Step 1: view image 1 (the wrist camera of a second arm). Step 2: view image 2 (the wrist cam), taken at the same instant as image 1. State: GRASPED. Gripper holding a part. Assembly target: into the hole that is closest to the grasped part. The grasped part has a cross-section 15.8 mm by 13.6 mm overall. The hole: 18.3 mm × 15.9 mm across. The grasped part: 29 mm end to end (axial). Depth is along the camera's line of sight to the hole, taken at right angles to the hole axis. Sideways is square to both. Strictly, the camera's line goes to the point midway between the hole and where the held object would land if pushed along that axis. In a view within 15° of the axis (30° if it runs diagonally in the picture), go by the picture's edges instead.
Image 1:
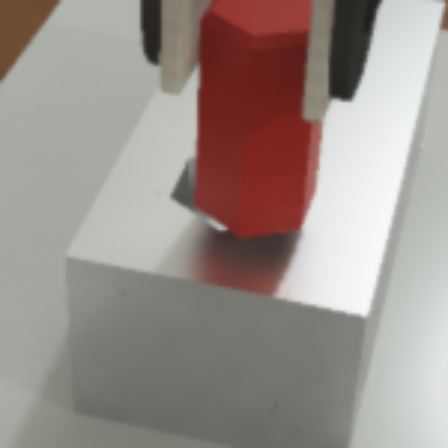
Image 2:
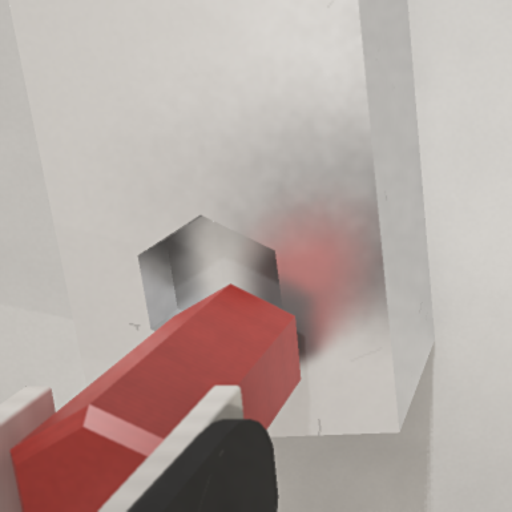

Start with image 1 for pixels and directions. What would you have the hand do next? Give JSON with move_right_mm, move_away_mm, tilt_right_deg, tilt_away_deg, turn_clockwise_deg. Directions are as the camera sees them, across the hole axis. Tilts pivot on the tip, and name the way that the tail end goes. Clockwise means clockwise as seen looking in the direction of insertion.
{"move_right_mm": -2.4, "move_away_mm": 6.5, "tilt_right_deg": 0, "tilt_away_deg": 1, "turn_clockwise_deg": -2}
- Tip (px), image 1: [255, 205]
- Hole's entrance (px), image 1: [237, 188]
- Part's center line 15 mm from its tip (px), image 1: [262, 106]
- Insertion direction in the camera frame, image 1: [-0.04, 0.79, 0.62]
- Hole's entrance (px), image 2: [212, 290]
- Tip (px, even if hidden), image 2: [241, 344]
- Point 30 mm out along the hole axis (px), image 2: [40, 426]
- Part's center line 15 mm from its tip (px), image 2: [179, 411]
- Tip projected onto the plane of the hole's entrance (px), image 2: [249, 335]
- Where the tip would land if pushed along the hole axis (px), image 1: [254, 220]
